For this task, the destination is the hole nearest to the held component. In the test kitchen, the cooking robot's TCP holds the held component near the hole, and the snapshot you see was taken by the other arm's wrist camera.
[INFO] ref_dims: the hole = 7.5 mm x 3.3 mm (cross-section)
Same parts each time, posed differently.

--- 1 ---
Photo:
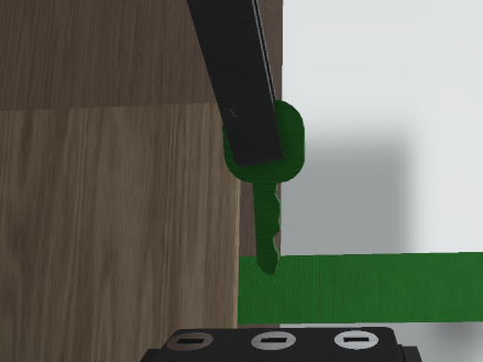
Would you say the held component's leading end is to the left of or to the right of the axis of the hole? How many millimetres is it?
0 mm
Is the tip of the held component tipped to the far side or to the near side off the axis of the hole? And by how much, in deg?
0°
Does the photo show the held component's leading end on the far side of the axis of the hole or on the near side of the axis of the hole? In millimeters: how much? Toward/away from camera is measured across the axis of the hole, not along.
0 mm
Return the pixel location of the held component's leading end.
(270, 273)
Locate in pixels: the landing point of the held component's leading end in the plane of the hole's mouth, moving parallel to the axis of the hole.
(273, 340)

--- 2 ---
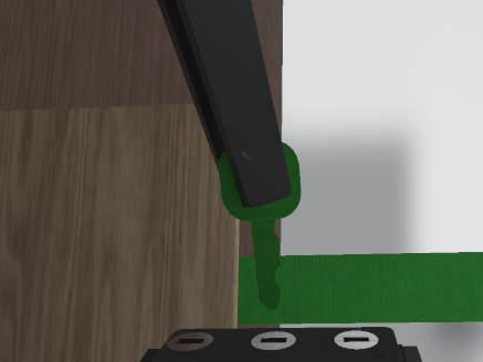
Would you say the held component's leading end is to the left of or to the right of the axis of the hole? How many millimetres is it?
0 mm
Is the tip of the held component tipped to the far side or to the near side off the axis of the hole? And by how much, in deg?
near side, 2°
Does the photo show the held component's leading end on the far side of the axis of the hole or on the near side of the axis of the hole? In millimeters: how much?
near side, 2 mm
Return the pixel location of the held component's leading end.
(272, 308)
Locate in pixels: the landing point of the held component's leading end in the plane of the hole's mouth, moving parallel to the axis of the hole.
(274, 342)

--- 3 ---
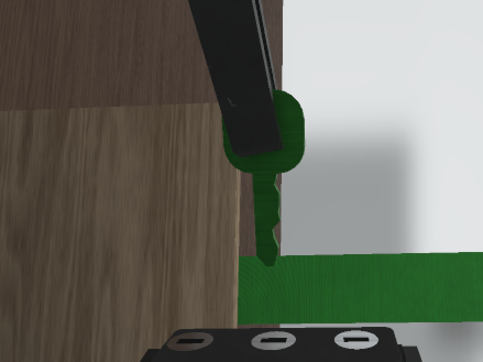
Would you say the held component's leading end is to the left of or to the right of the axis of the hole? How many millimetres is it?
0 mm
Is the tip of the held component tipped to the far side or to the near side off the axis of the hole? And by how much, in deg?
0°
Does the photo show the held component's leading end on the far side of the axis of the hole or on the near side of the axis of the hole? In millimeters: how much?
0 mm
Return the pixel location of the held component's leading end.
(270, 264)
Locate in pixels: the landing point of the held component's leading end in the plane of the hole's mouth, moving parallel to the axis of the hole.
(273, 340)

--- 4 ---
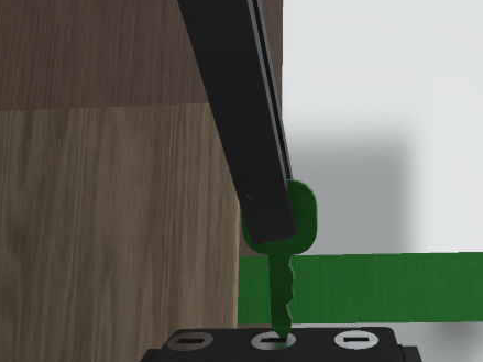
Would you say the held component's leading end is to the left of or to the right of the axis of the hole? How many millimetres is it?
right, 3 mm
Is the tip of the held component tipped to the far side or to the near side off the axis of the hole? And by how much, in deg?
0°
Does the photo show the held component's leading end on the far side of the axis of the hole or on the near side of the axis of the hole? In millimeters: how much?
far side, 3 mm
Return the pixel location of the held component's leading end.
(284, 335)
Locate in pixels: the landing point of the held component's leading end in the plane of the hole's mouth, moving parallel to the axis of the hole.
(284, 336)

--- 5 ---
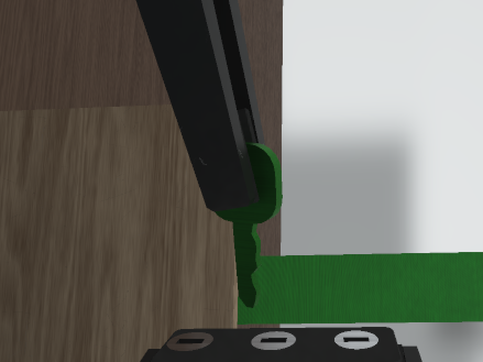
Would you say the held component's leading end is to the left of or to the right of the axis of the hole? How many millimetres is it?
left, 6 mm
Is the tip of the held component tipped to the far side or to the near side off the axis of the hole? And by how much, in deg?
far side, 5°
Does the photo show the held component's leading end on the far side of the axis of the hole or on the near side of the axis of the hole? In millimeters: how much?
far side, 3 mm
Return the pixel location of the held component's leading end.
(252, 305)
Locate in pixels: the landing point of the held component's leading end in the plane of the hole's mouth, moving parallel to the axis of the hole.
(253, 337)
